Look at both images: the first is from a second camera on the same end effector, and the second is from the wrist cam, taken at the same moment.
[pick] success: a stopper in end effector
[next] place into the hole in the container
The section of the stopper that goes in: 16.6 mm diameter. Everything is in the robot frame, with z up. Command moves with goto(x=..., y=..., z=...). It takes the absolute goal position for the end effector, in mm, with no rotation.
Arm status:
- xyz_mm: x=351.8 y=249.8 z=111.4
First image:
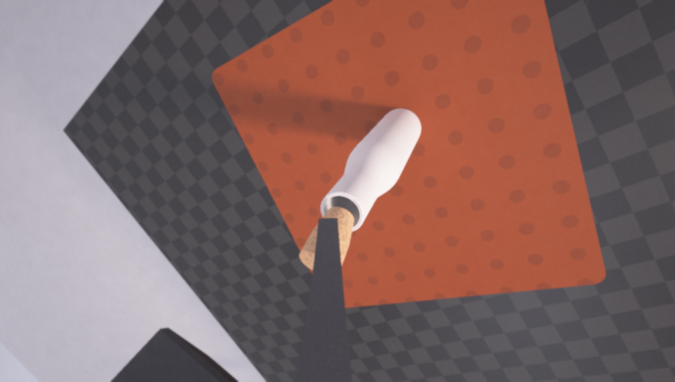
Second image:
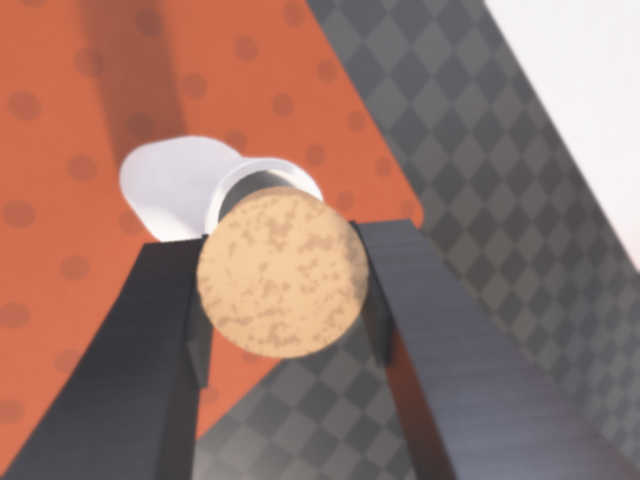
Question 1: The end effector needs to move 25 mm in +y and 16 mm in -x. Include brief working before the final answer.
Now at x=351.8 y=249.8 z=111.4
Move by x=-16.0 y=25.0 z=0.0
x: 351.8 - 16.0 = 335.8
y: 249.8 + 25.0 = 274.8
z: 111.4 + 0.0 = 111.4
=> goto(x=335.8, y=274.8, z=111.4)
